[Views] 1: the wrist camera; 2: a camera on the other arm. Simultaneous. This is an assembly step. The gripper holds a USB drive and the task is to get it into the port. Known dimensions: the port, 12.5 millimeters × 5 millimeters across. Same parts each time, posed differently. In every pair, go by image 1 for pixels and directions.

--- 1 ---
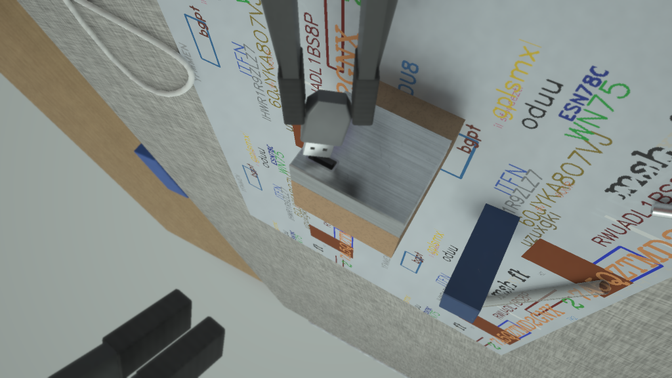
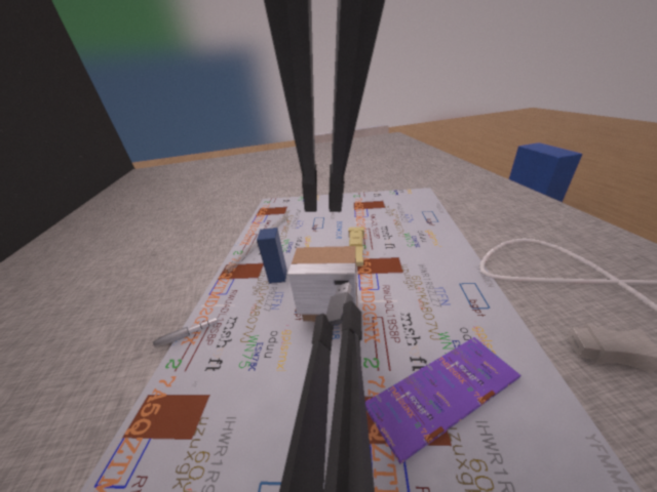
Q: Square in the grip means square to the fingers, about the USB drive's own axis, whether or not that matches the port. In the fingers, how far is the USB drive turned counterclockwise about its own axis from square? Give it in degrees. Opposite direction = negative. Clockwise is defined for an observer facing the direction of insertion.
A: 0

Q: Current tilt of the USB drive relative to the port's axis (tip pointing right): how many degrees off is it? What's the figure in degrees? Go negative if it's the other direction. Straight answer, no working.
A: -11

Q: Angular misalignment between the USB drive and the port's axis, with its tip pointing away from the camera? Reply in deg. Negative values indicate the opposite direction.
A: -2

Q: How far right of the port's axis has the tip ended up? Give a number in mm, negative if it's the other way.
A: -2.5
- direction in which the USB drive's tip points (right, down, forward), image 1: [-0.20, 0.50, 0.84]

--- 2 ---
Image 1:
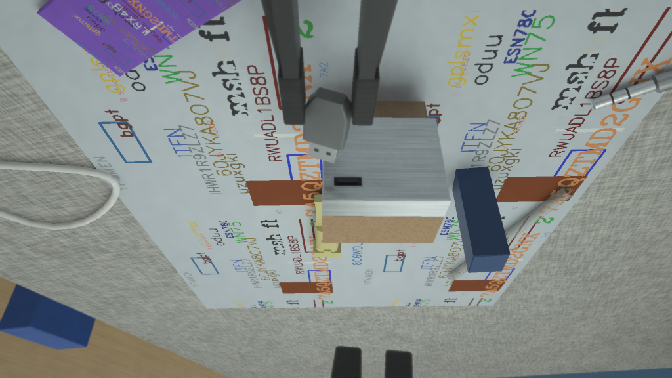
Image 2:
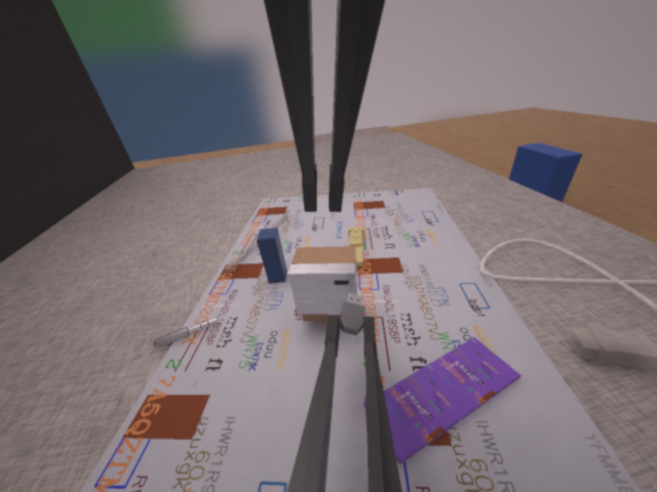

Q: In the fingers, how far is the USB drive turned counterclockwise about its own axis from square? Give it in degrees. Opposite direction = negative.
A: -16

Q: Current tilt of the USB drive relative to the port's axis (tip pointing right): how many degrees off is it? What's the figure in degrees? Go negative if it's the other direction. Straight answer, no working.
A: -5

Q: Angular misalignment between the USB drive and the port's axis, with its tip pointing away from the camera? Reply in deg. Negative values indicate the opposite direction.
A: 0

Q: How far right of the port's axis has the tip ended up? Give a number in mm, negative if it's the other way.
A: -11.3
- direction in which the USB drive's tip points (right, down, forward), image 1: [-0.10, 0.56, 0.82]
